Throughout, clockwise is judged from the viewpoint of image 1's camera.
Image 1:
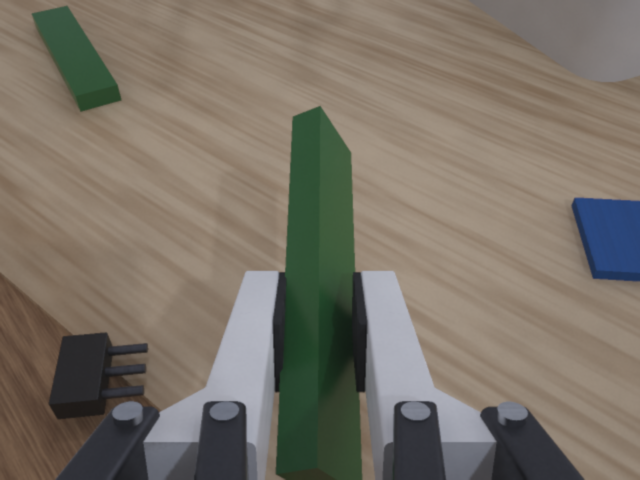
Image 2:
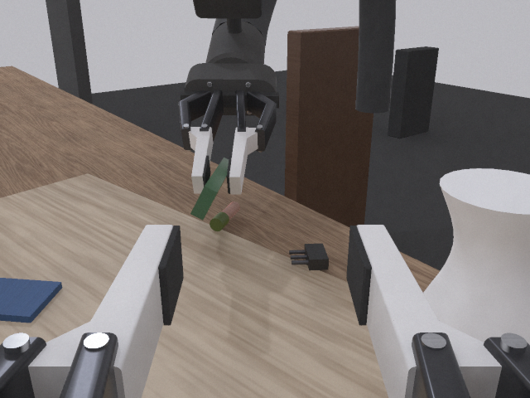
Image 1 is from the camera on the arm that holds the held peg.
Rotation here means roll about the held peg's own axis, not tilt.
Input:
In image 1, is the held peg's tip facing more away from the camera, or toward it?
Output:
away

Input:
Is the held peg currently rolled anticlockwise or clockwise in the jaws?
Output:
anticlockwise

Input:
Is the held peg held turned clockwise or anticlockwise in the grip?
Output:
anticlockwise

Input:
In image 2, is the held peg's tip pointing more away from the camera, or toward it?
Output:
toward
